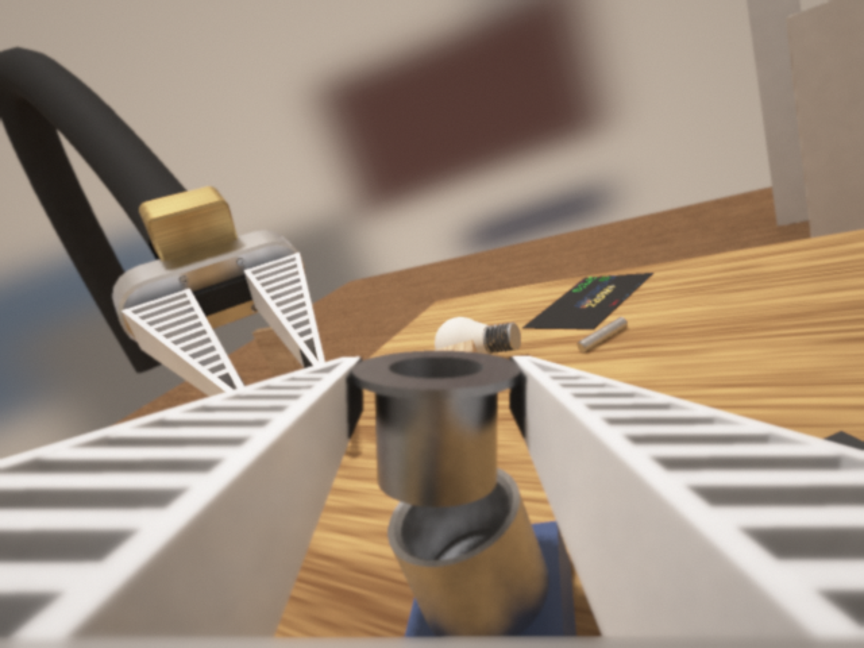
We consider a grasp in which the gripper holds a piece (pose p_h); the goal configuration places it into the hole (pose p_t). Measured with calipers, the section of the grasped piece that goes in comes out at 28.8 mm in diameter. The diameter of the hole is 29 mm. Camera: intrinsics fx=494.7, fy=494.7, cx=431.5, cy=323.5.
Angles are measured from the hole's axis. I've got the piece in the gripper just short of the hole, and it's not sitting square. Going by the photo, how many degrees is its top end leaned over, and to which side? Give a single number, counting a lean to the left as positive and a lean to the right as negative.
-21°
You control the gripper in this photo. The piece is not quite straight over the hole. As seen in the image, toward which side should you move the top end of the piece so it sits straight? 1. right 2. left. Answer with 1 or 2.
2
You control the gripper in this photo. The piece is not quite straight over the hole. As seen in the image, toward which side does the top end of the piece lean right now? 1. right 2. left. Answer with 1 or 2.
1
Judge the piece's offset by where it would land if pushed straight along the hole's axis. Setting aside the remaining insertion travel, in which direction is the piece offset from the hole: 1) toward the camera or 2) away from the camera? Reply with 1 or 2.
1
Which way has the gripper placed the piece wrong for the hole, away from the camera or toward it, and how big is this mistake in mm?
Toward the camera, 2.8 mm.
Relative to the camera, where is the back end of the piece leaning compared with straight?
Away from the camera
